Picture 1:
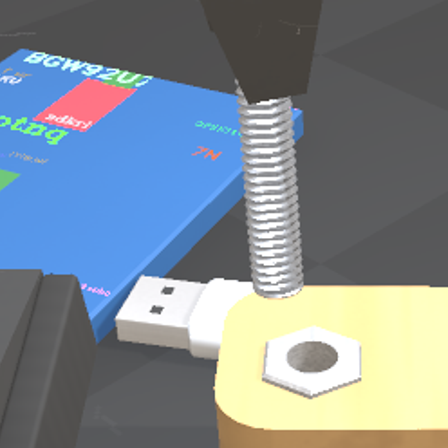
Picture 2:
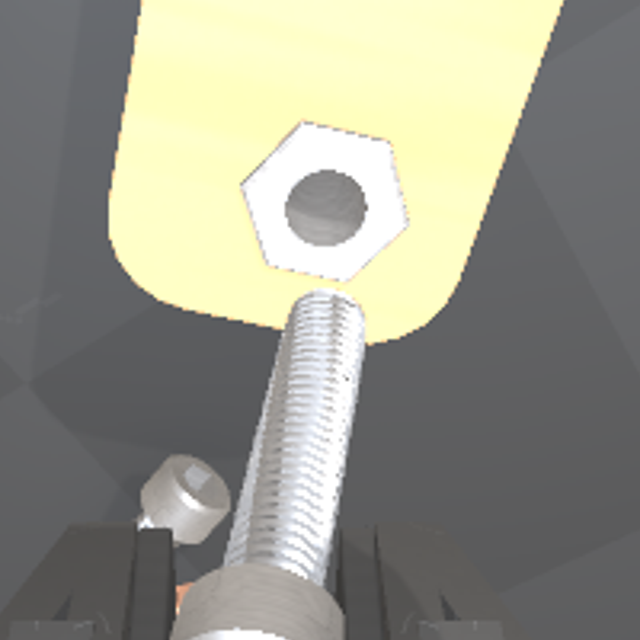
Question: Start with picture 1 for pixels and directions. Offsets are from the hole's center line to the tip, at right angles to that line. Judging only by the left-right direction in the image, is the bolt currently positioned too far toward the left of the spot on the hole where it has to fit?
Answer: Yes
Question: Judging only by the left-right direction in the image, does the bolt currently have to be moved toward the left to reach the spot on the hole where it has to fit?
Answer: No
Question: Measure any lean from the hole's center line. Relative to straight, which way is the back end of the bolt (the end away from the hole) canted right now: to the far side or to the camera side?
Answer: Far side
